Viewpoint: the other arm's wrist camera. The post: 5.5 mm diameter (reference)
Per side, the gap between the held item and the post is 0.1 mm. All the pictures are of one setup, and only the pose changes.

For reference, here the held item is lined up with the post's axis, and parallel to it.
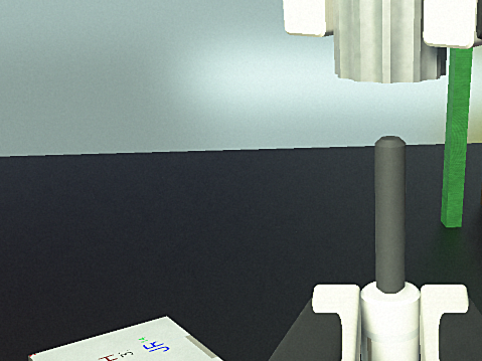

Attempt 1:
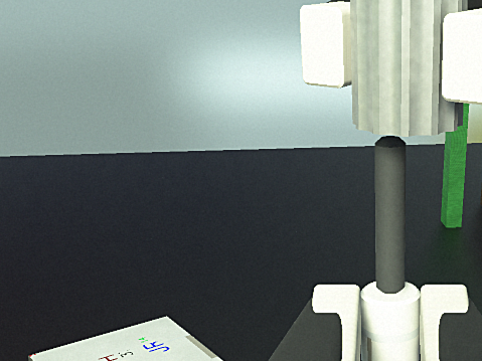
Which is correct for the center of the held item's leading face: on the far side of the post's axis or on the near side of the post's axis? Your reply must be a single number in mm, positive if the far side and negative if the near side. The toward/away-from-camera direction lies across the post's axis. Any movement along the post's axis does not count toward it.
-2.0
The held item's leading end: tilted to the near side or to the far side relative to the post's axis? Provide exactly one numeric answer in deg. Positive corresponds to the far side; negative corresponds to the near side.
0

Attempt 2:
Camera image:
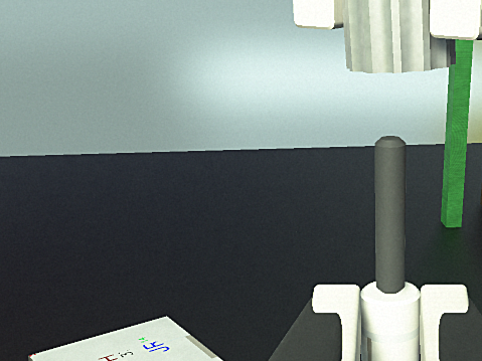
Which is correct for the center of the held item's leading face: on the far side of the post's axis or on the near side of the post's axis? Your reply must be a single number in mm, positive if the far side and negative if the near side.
+3.2
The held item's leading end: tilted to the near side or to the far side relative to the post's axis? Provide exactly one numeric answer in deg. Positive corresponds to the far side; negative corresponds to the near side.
-2

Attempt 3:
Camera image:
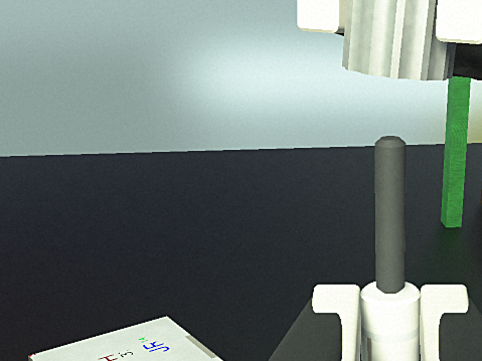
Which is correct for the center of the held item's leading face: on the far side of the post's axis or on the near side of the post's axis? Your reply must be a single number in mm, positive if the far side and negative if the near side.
+1.1
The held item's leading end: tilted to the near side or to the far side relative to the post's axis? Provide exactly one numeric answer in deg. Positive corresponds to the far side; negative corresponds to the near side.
-3

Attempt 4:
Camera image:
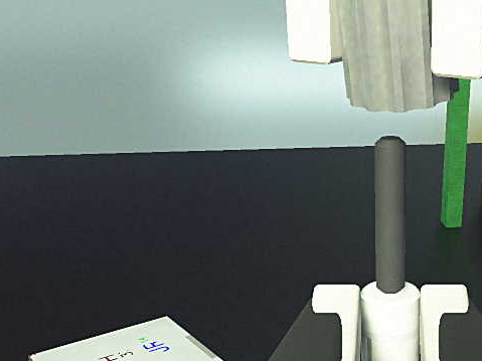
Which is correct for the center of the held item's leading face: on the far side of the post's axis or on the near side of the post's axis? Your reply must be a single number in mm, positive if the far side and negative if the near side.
-3.1
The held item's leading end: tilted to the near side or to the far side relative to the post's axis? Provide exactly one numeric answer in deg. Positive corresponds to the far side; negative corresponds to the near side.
+8

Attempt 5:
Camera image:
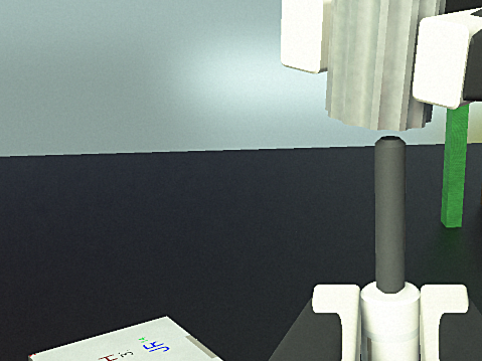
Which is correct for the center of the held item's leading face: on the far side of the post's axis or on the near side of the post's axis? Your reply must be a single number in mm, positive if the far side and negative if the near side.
+3.3
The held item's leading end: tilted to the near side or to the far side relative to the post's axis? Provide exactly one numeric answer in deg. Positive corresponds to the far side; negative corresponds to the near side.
+4

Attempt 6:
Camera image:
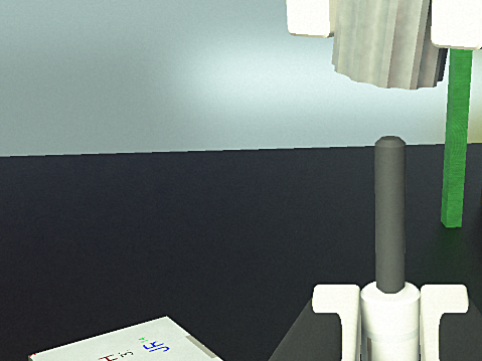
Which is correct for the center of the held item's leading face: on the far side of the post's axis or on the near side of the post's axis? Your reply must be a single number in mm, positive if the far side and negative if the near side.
-1.0
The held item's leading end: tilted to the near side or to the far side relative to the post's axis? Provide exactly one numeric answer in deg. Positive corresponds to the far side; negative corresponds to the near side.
+7
